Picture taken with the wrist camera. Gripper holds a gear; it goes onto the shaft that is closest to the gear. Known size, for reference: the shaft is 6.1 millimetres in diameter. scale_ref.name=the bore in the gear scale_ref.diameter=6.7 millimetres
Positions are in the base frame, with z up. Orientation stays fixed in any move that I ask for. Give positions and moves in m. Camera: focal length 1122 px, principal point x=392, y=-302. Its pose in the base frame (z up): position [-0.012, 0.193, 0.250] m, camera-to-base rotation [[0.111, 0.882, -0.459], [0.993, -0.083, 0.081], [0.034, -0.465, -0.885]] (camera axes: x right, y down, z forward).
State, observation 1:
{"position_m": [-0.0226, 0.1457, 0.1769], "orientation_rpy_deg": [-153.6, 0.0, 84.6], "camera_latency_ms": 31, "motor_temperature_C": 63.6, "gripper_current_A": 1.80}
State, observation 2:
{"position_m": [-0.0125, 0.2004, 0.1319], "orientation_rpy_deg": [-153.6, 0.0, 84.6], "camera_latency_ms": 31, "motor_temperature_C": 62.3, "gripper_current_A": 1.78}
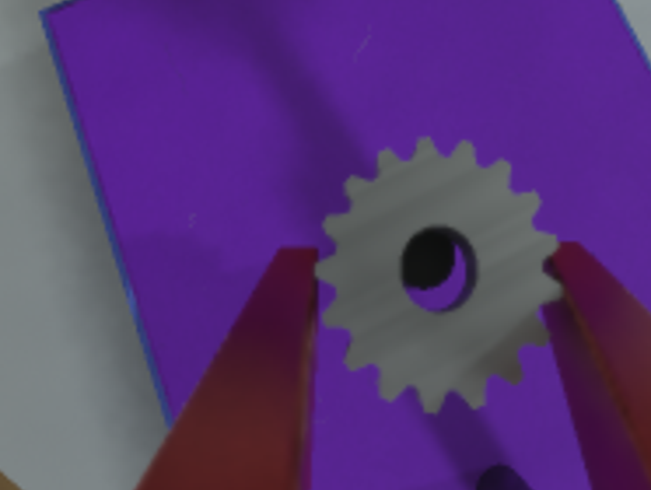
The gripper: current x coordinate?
-0.0125 m
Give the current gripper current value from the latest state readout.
1.78 A
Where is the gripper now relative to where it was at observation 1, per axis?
[0.0101, 0.0547, -0.0450]
